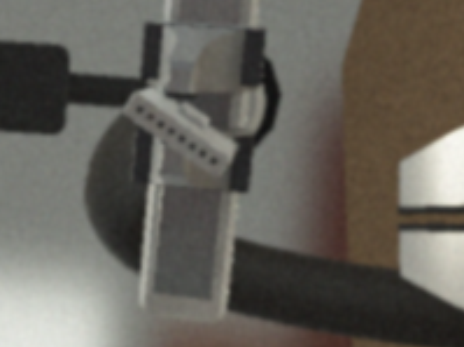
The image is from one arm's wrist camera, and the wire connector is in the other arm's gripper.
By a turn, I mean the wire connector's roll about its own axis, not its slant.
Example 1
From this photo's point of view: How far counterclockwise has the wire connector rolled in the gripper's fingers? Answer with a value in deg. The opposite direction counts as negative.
-30
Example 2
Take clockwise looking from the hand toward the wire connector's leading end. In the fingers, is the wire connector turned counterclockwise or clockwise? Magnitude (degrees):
Counterclockwise, 30 degrees
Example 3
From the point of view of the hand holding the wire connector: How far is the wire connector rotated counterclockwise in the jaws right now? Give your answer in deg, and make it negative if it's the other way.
30
